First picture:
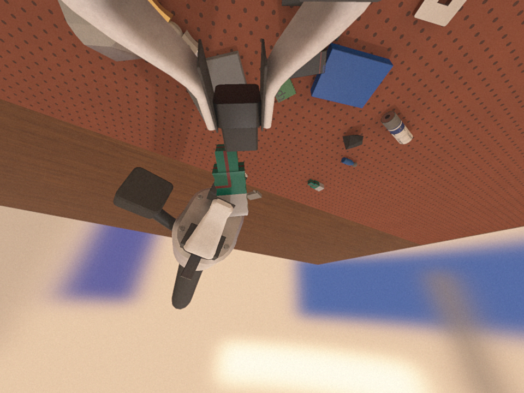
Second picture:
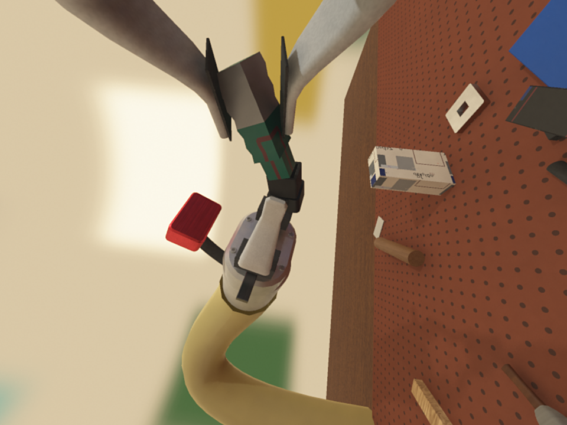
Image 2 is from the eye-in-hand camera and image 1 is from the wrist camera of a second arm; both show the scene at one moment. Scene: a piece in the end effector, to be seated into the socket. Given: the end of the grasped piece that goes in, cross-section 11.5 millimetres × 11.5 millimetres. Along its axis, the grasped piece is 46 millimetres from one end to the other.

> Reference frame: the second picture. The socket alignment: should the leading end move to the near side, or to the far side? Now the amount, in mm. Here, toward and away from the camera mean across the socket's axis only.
far side, 9.0 mm
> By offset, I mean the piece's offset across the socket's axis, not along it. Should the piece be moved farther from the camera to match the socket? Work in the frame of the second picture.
Yes
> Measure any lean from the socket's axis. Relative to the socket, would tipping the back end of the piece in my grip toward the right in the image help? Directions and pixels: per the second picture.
Yes
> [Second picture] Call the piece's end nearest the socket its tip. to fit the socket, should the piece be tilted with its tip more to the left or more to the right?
left
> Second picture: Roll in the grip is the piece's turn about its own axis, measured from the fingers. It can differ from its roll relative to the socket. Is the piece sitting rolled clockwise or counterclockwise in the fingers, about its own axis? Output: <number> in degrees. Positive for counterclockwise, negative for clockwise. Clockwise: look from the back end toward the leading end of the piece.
-24
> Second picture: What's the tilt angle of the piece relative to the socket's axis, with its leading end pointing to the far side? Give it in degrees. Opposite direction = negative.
-6
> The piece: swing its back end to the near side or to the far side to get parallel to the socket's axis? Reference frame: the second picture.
near side
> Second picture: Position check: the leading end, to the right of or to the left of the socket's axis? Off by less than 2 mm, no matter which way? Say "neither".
neither
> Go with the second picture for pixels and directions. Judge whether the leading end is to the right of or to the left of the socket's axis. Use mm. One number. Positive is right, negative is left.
-1.0
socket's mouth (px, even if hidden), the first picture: (241, 141)
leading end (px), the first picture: (226, 147)
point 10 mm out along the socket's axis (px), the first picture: (242, 156)
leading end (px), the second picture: (282, 172)
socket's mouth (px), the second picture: (284, 169)
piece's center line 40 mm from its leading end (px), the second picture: (245, 83)
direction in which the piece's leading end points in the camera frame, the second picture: [0.34, 0.69, 0.64]
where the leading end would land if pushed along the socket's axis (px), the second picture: (283, 179)
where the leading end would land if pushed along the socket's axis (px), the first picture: (224, 140)
